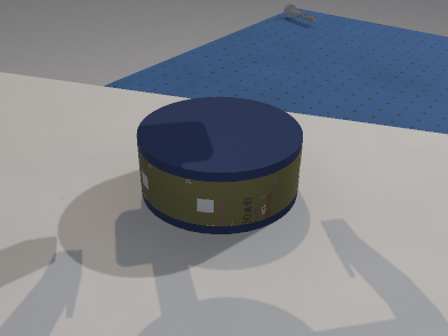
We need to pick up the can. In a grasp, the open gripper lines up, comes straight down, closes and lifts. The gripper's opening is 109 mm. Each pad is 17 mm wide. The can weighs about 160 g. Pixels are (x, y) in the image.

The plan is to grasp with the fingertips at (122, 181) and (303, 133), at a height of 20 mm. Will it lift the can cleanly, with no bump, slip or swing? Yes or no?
Yes
